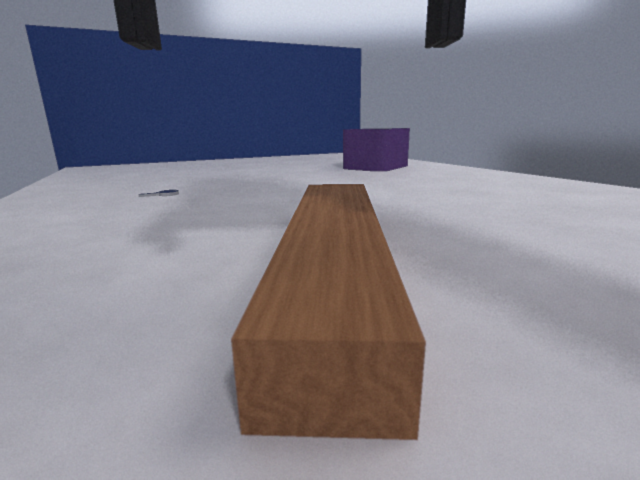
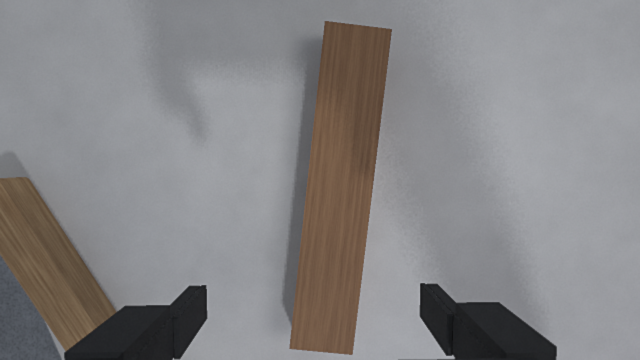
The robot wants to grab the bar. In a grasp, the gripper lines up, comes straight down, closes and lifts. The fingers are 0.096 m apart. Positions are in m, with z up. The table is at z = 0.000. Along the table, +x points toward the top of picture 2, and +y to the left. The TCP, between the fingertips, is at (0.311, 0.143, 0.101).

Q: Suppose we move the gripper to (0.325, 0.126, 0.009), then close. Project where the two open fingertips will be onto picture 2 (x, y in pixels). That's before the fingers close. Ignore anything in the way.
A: (272, 226) and (401, 225)

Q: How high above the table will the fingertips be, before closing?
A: 0.009 m

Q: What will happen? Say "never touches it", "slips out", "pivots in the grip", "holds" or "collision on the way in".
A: holds

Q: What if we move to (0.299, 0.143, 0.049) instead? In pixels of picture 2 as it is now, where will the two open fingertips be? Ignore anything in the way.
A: (236, 281) and (391, 280)

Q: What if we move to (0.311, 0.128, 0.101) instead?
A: (240, 301) and (452, 299)

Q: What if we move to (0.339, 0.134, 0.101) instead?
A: (227, 238) and (441, 237)

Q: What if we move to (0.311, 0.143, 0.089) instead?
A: (215, 291) and (411, 289)

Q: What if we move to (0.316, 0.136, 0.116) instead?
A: (211, 305) and (447, 303)

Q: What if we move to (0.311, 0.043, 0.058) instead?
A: (401, 267) and (562, 266)
